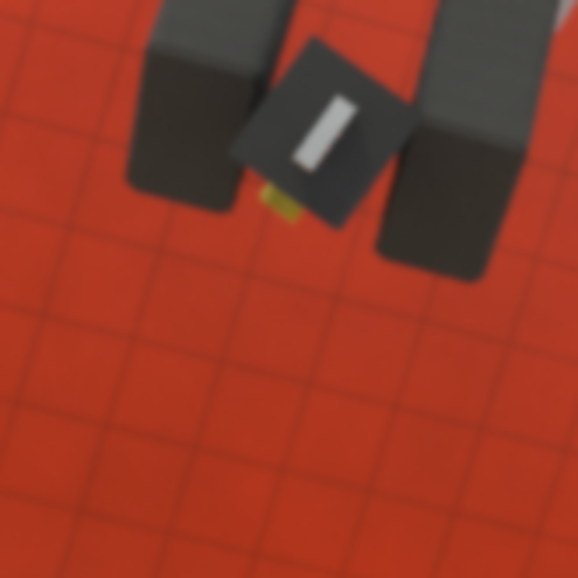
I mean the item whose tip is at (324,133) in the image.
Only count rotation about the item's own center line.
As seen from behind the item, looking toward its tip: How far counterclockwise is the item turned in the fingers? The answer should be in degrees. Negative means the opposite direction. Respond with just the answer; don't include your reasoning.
+20
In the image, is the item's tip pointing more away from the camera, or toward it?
Toward
